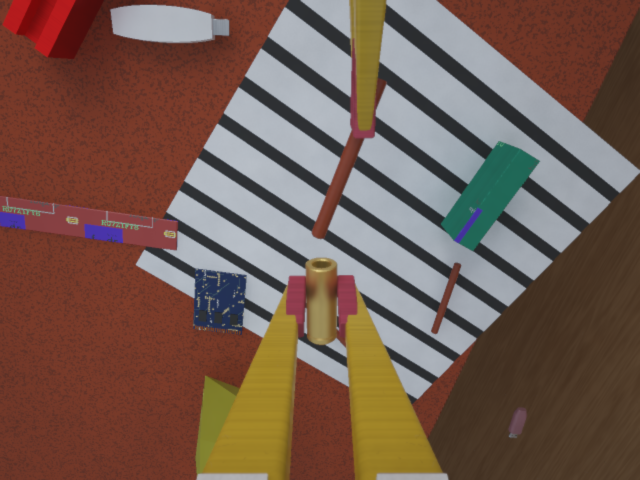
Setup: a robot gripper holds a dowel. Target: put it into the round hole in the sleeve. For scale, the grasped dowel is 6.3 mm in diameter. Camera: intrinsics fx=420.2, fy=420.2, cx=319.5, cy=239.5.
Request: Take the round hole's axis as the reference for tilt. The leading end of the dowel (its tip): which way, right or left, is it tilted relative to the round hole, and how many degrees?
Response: Left, 21°
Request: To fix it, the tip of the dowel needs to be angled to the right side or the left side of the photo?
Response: It needs to be angled to the right side.
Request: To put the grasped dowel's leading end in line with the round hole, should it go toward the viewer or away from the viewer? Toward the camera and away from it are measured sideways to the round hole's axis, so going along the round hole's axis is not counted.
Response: toward
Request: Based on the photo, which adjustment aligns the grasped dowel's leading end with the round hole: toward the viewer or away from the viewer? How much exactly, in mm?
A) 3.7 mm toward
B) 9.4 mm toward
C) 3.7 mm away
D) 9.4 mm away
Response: A
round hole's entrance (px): (321, 263)
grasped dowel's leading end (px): (317, 236)
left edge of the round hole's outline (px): (312, 263)
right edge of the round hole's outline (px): (330, 263)
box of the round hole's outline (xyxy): [312, 259, 330, 267]
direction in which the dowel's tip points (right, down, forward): [-0.35, 0.86, 0.36]
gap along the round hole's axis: 11.6 mm
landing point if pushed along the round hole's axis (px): (317, 260)
